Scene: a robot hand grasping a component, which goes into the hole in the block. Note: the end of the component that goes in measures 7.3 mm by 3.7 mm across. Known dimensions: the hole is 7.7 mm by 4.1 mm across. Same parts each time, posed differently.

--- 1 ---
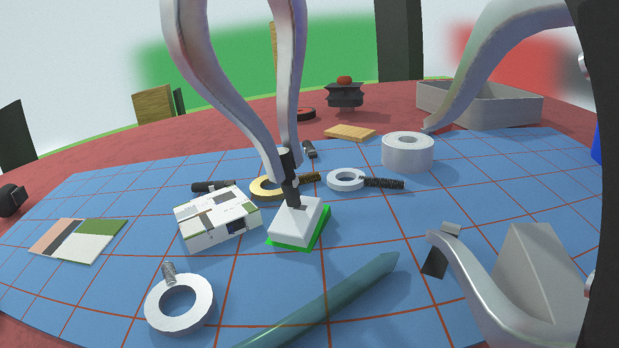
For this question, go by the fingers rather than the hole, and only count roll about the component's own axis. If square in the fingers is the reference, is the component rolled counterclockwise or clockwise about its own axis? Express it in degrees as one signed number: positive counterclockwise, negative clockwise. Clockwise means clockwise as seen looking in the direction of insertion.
+19
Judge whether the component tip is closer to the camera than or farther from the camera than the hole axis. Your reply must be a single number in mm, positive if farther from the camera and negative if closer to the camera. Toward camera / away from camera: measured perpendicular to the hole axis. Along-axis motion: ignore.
+3
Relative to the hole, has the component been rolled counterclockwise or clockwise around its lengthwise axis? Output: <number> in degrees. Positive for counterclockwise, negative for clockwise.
+1
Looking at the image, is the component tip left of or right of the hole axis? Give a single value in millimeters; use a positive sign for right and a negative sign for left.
-3
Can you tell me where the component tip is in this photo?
(294, 205)

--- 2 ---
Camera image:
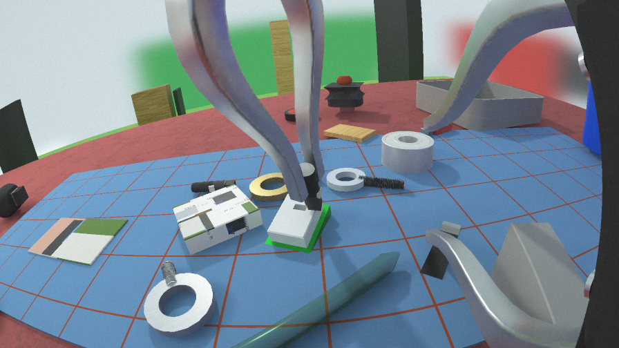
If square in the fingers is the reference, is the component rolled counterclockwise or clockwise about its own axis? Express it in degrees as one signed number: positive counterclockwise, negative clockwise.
+19
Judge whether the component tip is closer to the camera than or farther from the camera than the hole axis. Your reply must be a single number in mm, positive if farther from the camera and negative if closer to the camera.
-4
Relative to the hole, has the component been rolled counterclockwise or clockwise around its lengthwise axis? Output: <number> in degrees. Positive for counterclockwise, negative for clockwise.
+7
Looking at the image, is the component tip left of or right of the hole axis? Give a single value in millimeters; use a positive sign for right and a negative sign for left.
+8
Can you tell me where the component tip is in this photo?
(315, 207)

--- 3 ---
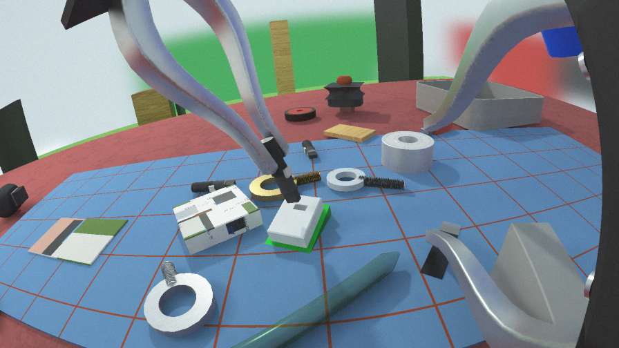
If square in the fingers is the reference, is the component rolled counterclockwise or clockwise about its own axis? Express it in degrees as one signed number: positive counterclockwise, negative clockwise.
+1
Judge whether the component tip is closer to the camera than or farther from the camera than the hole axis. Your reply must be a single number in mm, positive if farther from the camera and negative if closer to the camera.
-3
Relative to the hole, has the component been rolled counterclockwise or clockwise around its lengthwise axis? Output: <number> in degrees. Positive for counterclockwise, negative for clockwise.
0
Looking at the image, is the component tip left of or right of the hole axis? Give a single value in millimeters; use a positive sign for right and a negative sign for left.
-2
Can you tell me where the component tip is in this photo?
(294, 200)

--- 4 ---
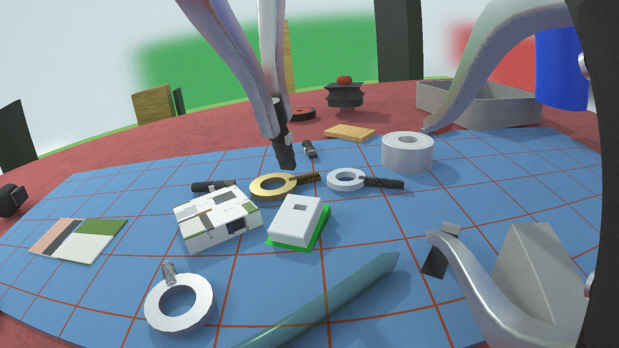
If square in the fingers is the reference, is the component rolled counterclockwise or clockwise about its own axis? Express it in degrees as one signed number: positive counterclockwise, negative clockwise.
0
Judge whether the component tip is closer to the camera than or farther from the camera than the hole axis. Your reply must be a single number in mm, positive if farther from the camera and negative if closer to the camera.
0
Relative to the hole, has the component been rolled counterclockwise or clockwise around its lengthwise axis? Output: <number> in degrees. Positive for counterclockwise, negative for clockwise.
0
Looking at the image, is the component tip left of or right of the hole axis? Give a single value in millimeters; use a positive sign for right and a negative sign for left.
0
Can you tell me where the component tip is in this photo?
(288, 167)

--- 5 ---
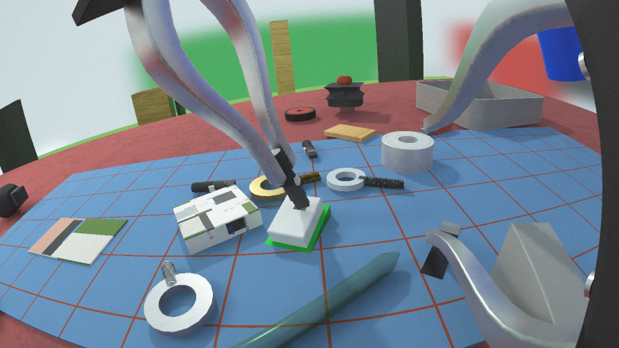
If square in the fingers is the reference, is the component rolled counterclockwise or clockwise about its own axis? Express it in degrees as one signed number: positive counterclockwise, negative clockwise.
+19
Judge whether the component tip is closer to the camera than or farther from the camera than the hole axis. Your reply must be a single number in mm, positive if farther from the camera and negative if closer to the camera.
-2
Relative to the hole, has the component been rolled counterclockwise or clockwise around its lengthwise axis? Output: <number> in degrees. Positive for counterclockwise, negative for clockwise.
+19
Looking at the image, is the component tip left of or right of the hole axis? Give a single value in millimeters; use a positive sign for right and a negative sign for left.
+2
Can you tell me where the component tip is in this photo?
(303, 206)

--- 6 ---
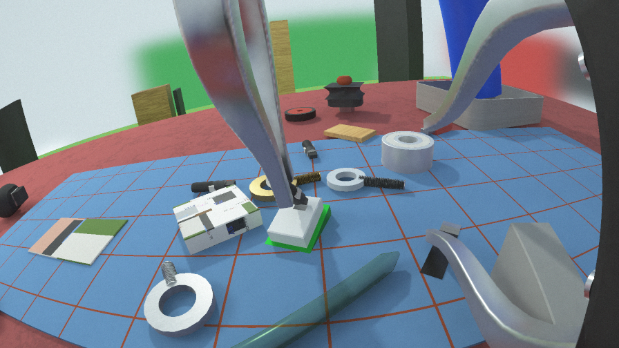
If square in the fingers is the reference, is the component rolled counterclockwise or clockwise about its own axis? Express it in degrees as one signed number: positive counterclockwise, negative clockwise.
-25
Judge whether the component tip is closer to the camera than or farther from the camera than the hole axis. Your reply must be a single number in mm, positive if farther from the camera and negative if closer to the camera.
+3
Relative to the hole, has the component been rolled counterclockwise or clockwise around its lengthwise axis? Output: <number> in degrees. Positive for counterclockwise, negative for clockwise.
0
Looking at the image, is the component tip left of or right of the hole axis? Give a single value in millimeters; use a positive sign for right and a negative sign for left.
+2
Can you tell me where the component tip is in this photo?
(302, 201)

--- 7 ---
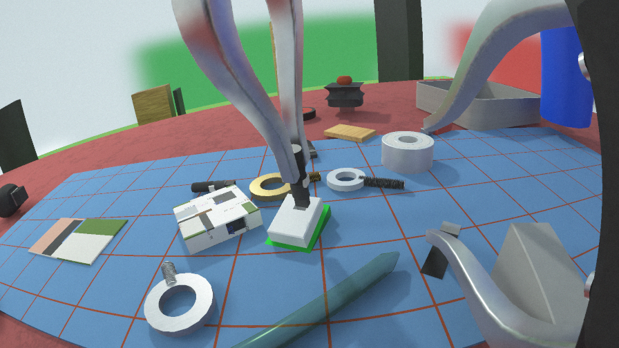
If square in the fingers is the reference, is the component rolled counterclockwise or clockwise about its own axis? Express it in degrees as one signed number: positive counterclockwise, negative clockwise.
0
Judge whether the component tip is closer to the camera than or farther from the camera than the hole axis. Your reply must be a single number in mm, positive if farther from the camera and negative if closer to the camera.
-4
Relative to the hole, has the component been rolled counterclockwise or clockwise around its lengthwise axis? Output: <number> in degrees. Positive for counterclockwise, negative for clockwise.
-1
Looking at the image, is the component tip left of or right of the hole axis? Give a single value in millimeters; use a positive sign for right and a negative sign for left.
+2
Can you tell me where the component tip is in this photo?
(303, 204)

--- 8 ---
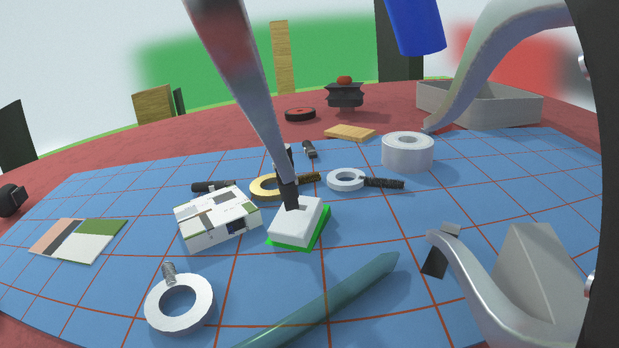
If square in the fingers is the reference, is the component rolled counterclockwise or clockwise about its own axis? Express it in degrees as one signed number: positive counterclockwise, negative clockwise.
-1
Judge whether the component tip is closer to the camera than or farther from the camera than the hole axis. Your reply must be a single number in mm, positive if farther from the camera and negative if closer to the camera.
-6
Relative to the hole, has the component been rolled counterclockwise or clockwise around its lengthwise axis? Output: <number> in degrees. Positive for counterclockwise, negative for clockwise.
+36
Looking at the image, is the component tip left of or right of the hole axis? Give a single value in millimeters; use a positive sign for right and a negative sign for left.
-4
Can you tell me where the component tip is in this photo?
(292, 207)
